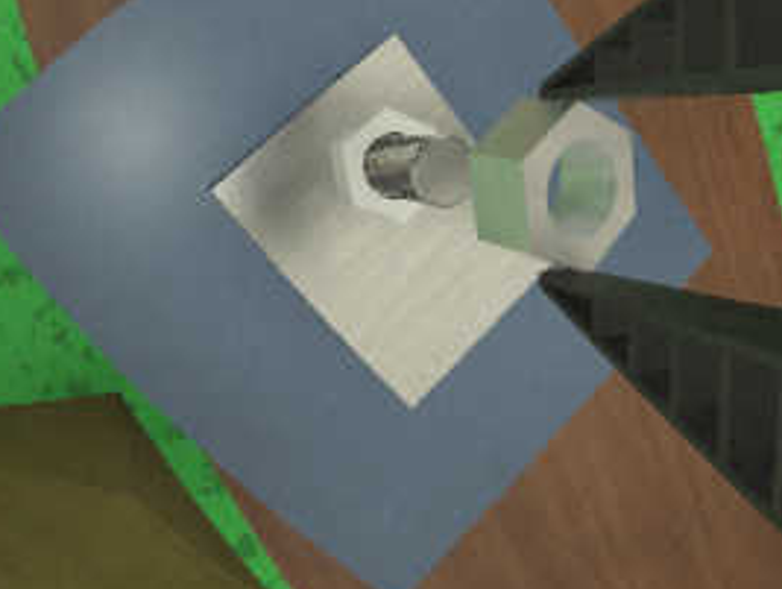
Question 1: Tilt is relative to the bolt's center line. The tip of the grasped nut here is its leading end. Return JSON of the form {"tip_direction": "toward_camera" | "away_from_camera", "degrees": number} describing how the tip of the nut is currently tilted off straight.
{"tip_direction": "toward_camera", "degrees": 14}

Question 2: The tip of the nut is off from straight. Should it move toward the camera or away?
away

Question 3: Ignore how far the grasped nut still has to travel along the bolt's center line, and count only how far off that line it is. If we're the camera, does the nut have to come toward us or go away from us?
toward us

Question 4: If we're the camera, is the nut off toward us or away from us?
away from us
